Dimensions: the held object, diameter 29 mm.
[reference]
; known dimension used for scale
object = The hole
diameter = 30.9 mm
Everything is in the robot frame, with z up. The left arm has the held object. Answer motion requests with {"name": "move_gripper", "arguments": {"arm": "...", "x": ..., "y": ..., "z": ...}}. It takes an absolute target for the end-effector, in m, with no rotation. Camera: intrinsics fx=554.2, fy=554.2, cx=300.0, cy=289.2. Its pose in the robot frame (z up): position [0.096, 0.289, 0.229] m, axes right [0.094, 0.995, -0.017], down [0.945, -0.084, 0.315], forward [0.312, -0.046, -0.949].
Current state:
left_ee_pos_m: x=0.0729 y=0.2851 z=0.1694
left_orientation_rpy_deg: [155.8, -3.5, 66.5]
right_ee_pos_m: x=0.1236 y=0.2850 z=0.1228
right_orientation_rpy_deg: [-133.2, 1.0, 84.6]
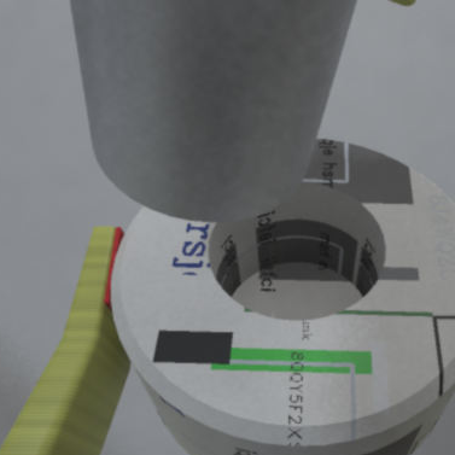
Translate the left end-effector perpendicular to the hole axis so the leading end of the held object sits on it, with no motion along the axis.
{"name": "move_gripper", "arguments": {"arm": "left", "x": 0.0732, "y": 0.2980, "z": 0.1678}}
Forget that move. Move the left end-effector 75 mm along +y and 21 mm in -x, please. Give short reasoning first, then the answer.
Now at x=0.0729 y=0.2851 z=0.1694
Move by x=-0.0210 y=0.0750 z=0.0000
x: 0.0729 - 0.0210 = 0.0519
y: 0.2851 + 0.0750 = 0.3601
z: 0.1694 + 0.0000 = 0.1694
So: {"name": "move_gripper", "arguments": {"arm": "left", "x": 0.0519, "y": 0.3601, "z": 0.1694}}
